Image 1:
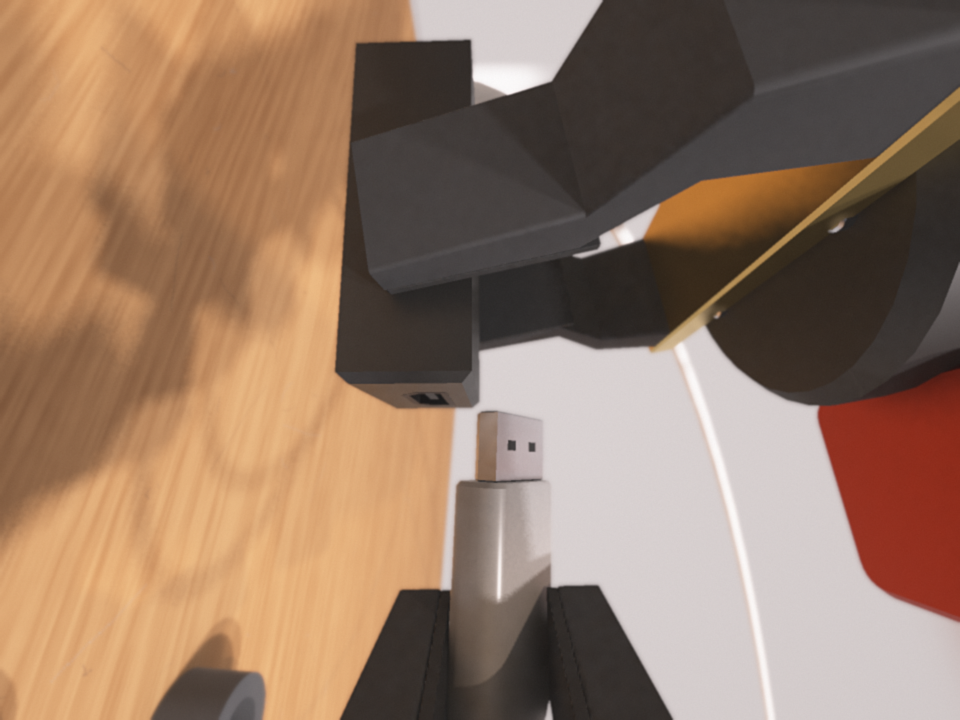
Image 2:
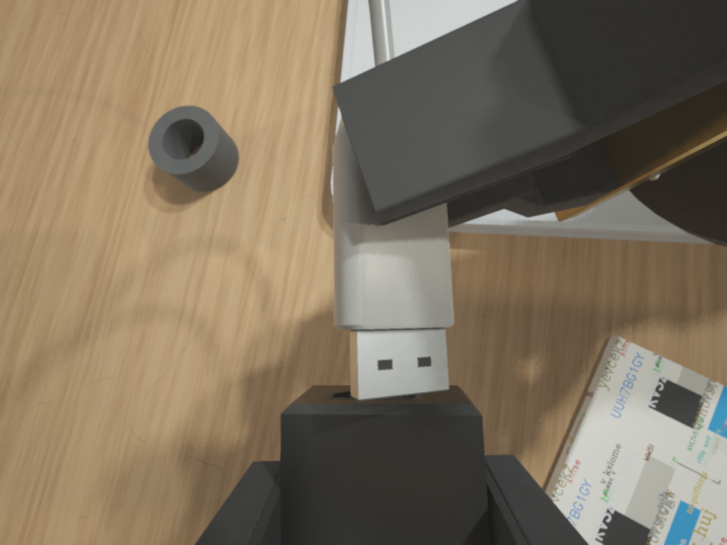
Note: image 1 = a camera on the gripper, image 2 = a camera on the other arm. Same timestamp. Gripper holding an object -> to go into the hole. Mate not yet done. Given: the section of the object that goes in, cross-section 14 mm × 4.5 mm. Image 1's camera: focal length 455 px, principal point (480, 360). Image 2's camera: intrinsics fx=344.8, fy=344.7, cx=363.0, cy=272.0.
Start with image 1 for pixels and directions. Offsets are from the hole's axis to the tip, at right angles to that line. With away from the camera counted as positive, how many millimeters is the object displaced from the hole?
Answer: -5.2 mm

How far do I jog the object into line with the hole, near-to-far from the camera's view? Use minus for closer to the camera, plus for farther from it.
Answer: +5.2 mm

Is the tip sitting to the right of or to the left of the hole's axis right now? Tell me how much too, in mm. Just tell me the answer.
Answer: Right, 11.7 mm

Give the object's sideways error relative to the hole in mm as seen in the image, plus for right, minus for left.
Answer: +11.7 mm

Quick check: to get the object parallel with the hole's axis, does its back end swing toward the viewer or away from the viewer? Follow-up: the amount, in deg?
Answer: Toward, 0.3°

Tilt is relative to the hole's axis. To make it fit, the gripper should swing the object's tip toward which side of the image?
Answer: Left

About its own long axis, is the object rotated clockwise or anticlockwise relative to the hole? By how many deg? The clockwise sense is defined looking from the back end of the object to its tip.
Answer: Anticlockwise, 30.4°
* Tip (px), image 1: (508, 415)
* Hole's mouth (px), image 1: (430, 399)
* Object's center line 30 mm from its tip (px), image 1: (503, 648)
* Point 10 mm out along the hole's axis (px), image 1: (428, 465)
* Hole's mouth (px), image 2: (374, 394)
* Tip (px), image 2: (398, 393)
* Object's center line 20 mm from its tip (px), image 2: (393, 253)
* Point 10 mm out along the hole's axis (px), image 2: (372, 336)
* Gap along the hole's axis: 3.0 mm
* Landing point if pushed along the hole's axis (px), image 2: (399, 415)
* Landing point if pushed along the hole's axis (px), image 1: (508, 394)
